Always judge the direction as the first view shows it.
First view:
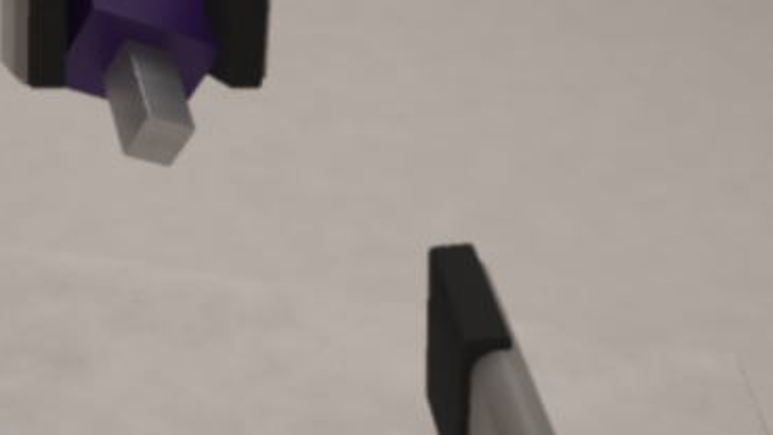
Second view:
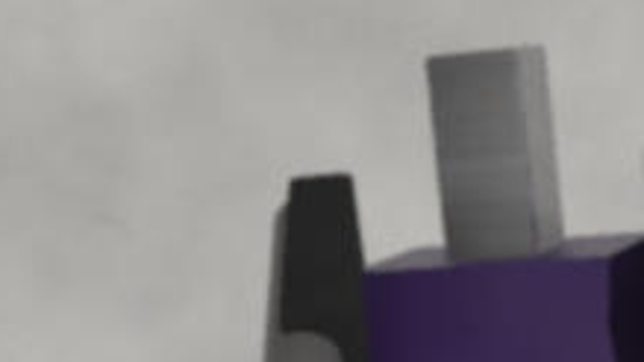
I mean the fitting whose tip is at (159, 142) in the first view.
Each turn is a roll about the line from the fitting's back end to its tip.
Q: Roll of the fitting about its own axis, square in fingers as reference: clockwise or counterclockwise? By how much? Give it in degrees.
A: clockwise, 19.7 degrees
